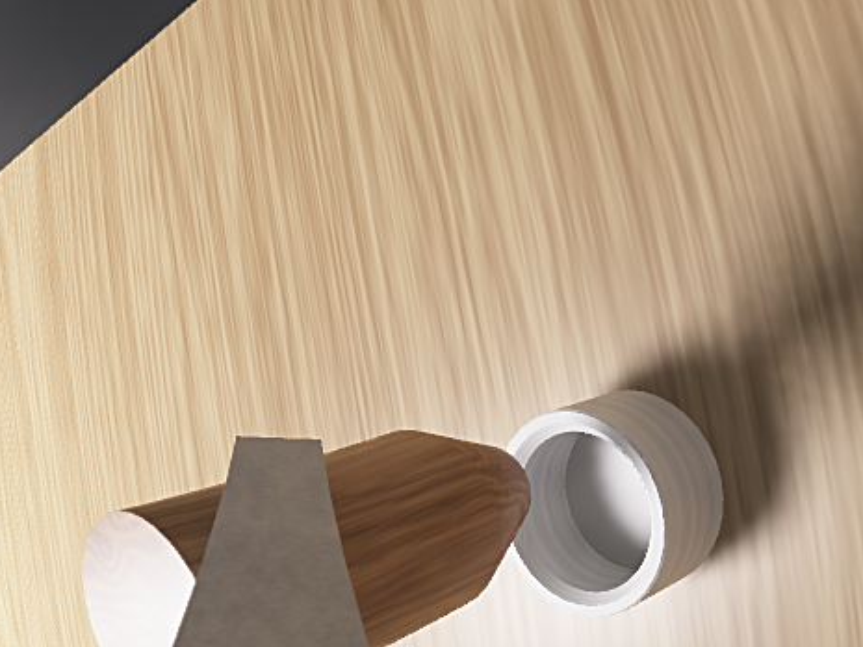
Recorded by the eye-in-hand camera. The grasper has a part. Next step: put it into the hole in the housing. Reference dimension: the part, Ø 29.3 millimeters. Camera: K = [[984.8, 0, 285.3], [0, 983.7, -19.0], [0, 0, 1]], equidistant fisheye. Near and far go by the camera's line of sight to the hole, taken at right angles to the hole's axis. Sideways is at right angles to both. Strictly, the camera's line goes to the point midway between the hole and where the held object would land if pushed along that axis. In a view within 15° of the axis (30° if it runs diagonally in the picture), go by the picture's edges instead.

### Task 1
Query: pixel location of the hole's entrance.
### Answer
(574, 516)
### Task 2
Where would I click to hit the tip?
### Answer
(493, 488)
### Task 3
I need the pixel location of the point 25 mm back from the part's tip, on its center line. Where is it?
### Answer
(386, 536)
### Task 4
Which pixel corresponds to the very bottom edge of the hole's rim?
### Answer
(602, 593)
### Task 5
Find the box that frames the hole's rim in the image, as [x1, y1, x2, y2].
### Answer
[512, 433, 643, 595]
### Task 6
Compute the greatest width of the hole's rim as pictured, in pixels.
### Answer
166
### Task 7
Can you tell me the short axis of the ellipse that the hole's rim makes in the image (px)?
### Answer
126
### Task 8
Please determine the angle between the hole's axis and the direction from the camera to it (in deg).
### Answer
44
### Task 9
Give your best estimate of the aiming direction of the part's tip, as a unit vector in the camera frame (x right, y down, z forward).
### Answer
[0.75, 0.09, 0.65]
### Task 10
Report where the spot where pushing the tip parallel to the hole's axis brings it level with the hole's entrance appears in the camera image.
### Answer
(557, 467)
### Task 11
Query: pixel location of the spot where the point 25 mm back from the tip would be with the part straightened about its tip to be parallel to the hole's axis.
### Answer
(370, 525)
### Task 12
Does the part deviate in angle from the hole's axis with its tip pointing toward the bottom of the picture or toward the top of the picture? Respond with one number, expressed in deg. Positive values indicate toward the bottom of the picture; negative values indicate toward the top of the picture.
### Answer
-5
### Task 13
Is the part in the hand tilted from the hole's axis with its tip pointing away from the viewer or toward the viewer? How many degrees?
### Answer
7° away
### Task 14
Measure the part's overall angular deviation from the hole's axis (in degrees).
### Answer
8
